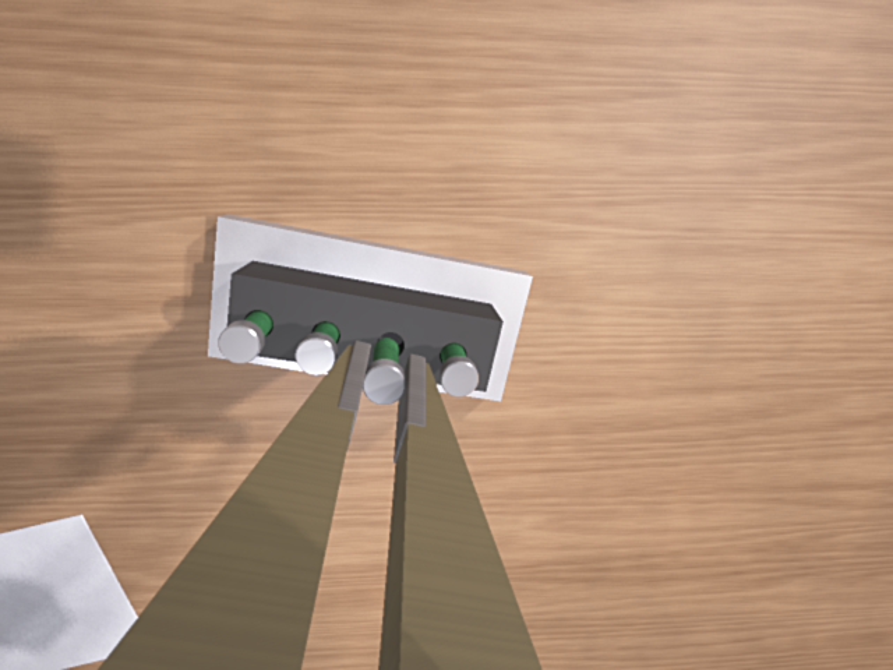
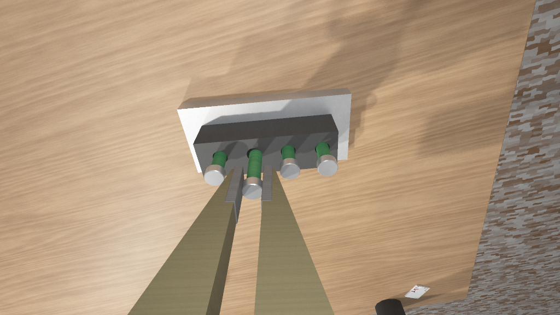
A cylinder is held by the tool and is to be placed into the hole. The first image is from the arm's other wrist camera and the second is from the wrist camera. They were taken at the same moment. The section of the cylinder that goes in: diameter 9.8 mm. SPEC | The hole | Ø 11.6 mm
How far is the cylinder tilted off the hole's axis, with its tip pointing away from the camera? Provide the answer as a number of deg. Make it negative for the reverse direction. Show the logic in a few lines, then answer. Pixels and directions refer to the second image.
If it were straight, the cylinder would be seen about 34° from end-on
It's seen about 36° from end-on
Its back end leans 36 - 34 = 2° away from the camera, so its tip points towards the camera
Answer: -2
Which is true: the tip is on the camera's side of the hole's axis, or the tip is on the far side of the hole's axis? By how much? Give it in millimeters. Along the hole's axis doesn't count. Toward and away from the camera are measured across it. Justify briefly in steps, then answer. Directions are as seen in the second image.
The second image: tip at (255, 154), hole at (254, 154)
The first image: tip at (386, 349), hole at (390, 345)
Let g be the gap along the axis, d the offset away from the second image's camera, and s the offset to the right in the second image
s ≈ 1.3 mm
In the second image it looks 0.0 mm out along the axis: 0.56 g + 0.83 d = 0.0
In the first image it looks 1.7 mm out along the axis: 0.33 g - 0.89 d - 0.31 s = 1.7
Solving: g = 2.3 mm, d = -1.5 mm
Answer: 1.5 mm to the camera's side
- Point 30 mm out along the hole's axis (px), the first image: (388, 372)
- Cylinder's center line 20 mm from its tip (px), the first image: (385, 365)
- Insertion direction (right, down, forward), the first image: [-0.08, -0.31, 0.95]
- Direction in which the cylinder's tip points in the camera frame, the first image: [-0.10, -0.27, 0.96]
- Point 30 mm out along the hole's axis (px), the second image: (251, 178)
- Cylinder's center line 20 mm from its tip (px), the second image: (254, 171)
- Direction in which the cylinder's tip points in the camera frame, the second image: [-0.04, -0.60, 0.80]
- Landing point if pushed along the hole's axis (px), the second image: (255, 153)
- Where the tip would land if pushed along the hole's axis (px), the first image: (386, 347)
